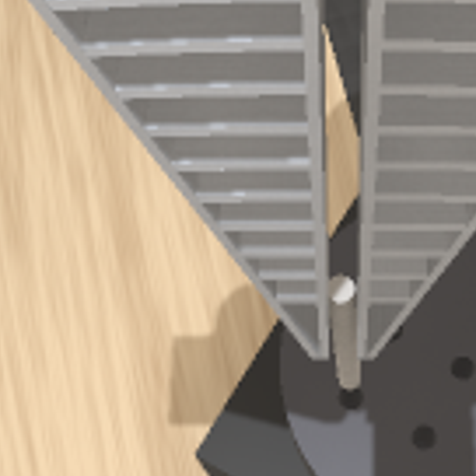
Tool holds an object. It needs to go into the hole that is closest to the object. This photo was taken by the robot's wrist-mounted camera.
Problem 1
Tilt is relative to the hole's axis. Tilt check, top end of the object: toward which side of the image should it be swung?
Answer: Right
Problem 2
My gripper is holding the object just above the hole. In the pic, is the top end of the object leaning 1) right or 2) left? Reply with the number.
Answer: 2
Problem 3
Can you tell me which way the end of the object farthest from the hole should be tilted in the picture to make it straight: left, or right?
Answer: Right
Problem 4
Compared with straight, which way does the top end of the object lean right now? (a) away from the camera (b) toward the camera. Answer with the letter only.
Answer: b
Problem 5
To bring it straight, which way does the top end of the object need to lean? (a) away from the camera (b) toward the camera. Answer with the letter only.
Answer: a
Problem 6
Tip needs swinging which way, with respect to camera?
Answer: Toward the camera.
